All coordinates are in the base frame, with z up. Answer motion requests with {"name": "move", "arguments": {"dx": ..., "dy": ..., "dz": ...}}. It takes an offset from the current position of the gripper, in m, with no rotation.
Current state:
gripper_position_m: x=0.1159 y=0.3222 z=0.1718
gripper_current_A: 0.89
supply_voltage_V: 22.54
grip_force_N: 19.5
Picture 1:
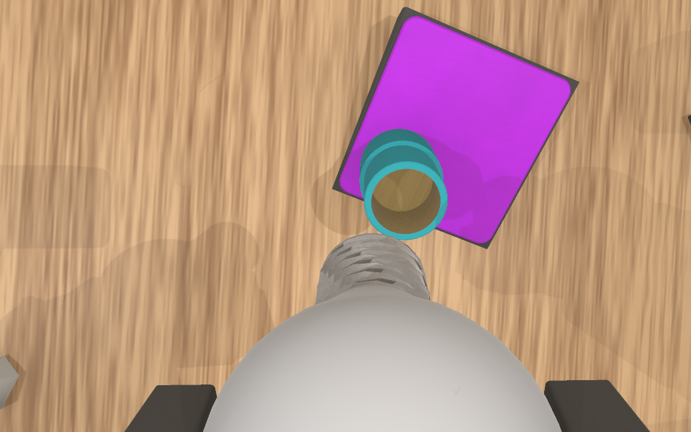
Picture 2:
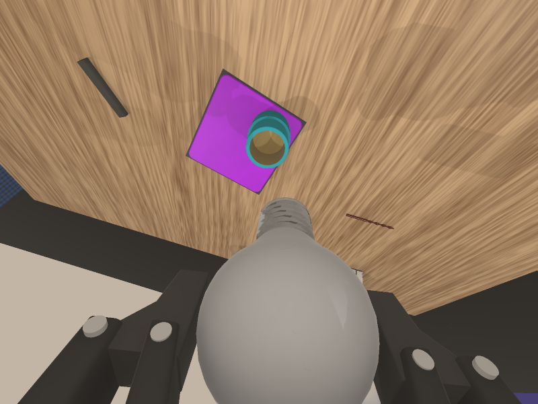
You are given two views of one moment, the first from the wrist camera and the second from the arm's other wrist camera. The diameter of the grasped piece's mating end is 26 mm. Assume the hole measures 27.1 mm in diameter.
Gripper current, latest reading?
0.89 A
